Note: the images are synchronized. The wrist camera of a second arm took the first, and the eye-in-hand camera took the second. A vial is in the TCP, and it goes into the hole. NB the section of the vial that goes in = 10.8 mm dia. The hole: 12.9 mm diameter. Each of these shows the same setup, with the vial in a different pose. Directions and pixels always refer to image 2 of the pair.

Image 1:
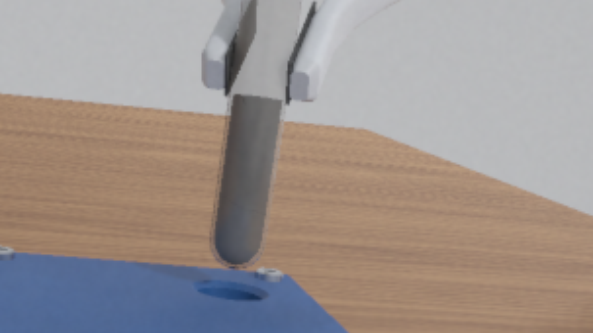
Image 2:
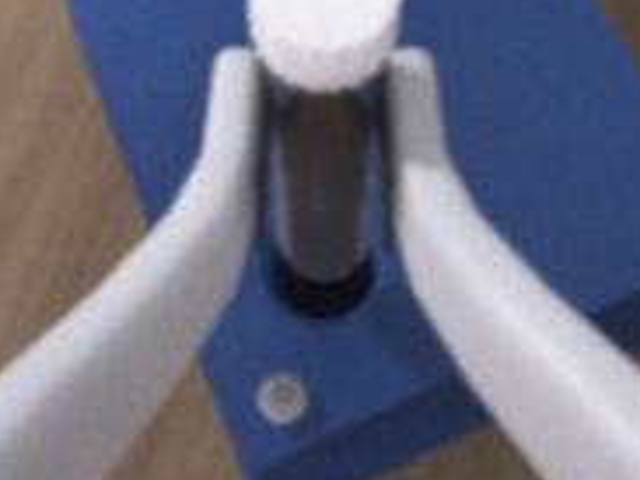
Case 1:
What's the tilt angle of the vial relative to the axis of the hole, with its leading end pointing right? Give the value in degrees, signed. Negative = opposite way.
0

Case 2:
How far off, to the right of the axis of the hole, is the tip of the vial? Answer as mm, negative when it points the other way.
0.0

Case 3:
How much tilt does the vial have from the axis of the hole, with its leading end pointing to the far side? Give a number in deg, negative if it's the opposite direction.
0

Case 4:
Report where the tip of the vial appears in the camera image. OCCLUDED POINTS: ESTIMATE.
(324, 249)

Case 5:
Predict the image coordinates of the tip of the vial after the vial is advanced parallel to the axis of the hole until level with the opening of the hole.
(324, 264)

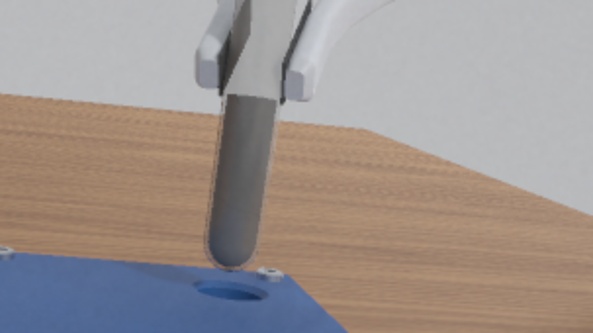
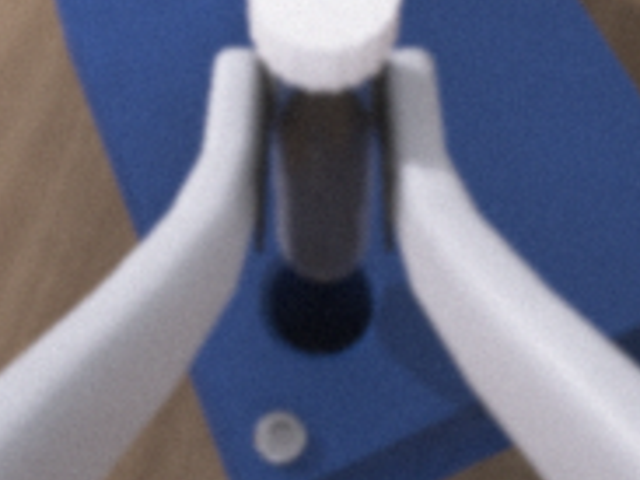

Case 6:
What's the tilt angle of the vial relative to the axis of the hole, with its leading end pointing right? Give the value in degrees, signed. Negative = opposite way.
0

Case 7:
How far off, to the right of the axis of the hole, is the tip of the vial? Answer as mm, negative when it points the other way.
0.3

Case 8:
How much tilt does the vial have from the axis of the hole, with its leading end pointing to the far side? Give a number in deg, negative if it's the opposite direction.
0

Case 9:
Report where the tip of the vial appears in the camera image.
(324, 249)

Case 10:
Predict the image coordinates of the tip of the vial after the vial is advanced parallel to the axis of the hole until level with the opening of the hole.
(324, 265)

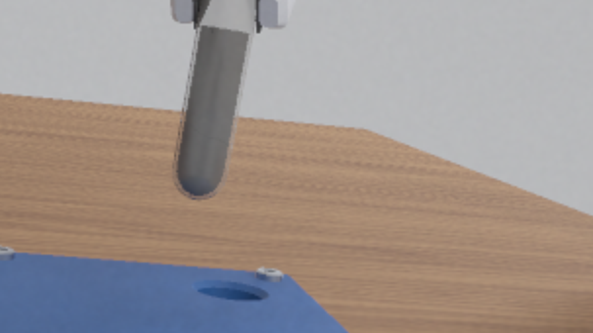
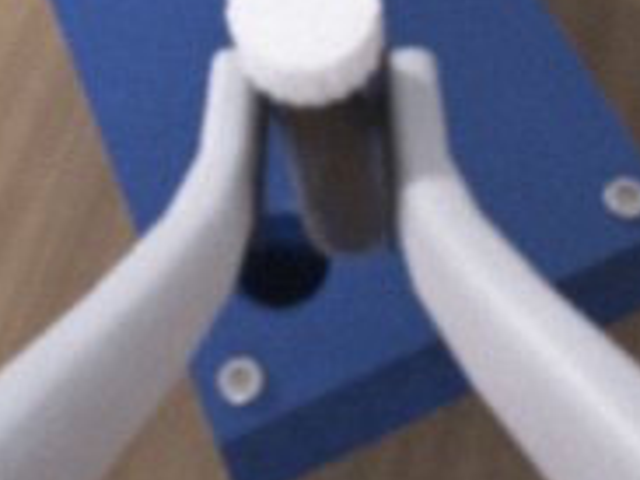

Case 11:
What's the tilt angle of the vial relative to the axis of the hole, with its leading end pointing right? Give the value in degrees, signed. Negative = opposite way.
3

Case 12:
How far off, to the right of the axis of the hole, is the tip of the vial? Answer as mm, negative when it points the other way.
9.4

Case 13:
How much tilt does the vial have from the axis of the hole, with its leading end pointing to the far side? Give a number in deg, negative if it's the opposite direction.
4

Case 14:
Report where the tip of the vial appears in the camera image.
(354, 230)

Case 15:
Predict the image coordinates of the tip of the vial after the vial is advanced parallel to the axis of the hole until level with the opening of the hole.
(359, 281)
